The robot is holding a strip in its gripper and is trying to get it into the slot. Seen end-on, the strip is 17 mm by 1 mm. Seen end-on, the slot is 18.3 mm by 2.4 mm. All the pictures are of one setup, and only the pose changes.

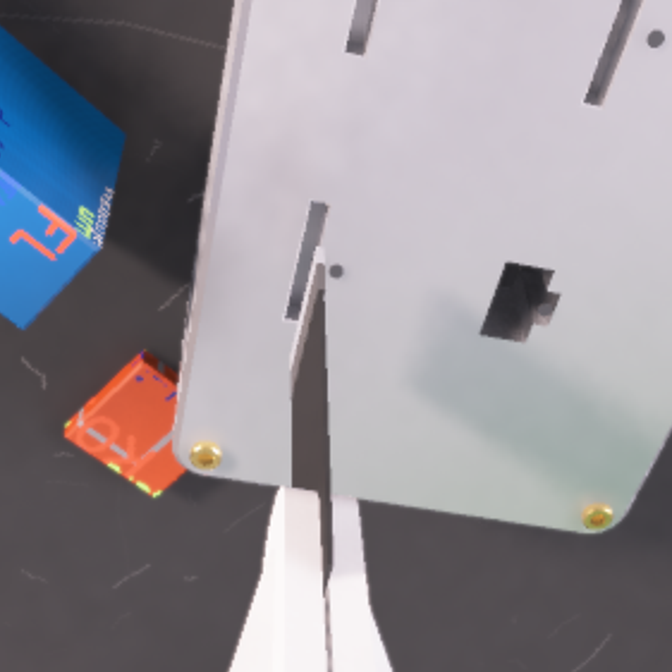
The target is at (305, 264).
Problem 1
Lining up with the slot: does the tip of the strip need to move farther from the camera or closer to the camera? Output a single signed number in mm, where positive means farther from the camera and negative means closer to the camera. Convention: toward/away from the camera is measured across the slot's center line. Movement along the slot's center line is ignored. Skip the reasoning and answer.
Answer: 0.0

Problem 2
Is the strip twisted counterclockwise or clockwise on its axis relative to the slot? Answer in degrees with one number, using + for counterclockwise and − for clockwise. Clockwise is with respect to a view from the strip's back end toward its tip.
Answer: 0

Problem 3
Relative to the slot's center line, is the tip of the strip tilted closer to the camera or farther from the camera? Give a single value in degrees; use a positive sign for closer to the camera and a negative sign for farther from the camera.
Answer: 0

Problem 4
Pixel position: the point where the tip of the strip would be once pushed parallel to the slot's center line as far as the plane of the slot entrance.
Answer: (305, 264)

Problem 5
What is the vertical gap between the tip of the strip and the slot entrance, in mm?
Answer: 9.8 mm

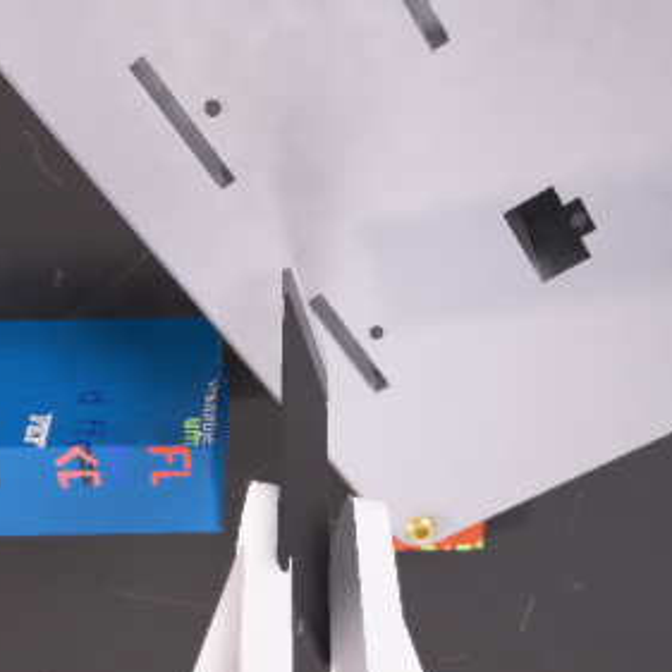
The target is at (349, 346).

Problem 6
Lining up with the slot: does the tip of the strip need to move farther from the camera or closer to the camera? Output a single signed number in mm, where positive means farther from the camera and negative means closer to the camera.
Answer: 9.4

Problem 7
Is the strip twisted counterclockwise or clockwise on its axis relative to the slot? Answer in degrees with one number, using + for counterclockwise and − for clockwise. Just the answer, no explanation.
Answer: -17

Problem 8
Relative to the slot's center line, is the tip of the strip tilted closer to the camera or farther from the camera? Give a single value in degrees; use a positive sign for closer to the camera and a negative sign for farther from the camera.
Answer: -1

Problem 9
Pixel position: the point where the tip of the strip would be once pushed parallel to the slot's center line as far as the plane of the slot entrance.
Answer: (305, 289)

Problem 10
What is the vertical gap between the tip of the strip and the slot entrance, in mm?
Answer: 4.7 mm

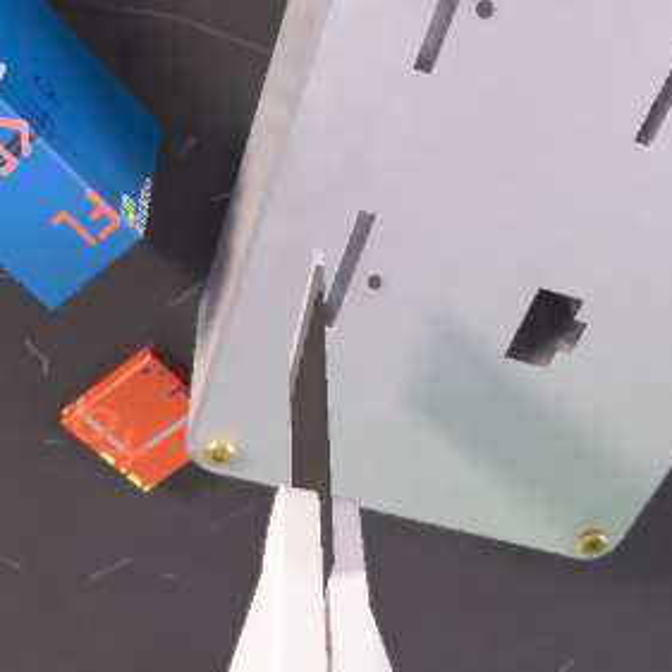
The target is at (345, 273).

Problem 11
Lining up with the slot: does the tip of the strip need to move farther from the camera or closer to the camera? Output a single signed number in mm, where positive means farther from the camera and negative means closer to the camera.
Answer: 1.7

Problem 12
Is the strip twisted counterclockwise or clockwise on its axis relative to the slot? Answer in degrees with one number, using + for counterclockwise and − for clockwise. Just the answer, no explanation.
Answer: 6

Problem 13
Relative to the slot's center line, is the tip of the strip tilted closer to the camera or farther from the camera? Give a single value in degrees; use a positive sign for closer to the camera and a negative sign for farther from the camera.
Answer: 0

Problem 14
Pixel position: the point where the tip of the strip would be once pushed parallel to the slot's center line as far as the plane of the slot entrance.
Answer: (304, 264)

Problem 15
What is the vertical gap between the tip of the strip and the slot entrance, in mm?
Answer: 10.8 mm

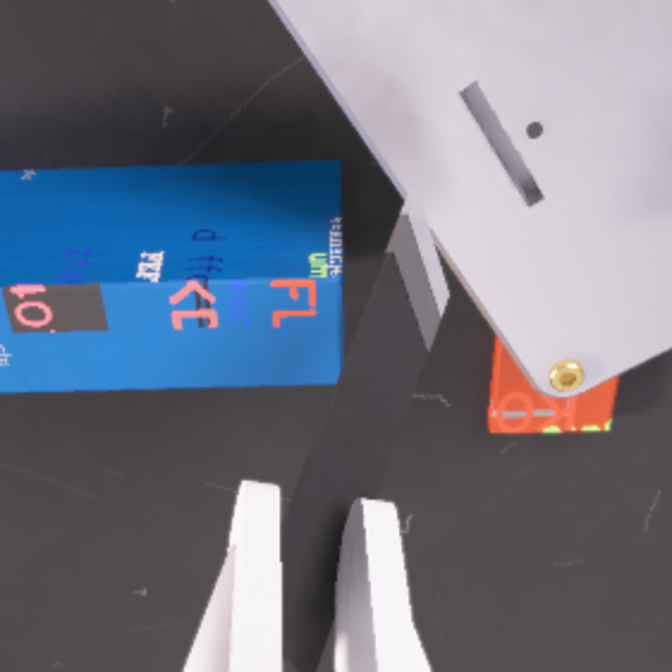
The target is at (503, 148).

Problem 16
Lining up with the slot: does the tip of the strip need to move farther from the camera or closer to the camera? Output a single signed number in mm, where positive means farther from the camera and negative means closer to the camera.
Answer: -3.7

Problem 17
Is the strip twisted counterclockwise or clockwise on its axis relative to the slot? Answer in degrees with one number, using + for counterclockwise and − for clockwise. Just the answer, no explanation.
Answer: -19

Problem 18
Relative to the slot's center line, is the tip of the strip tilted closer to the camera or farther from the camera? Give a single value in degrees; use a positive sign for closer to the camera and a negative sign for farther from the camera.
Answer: 12

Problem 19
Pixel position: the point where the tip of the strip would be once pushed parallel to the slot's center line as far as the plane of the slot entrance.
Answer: (424, 193)

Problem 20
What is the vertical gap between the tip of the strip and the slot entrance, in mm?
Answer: 12.9 mm
